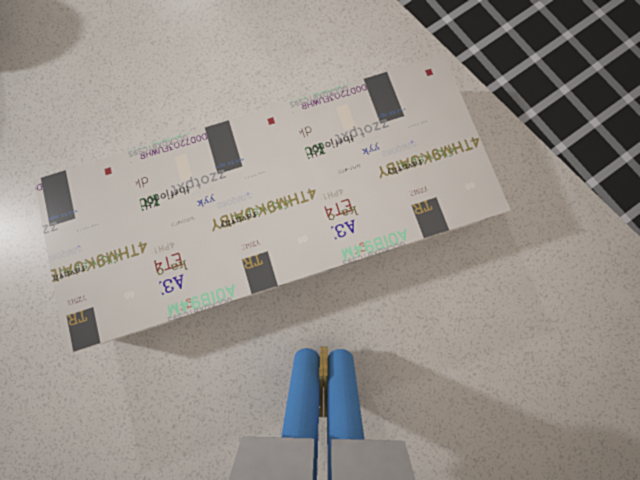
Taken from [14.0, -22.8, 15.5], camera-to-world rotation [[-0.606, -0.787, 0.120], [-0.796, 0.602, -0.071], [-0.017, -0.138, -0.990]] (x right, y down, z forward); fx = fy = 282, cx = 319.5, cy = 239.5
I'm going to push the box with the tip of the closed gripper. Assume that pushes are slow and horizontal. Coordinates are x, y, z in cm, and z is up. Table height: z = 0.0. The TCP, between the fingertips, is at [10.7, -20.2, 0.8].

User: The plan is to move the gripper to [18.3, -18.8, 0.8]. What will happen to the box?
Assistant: It slides, and turns clockwise by about 20° (seen from above).

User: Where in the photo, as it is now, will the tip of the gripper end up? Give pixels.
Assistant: [215, 261]
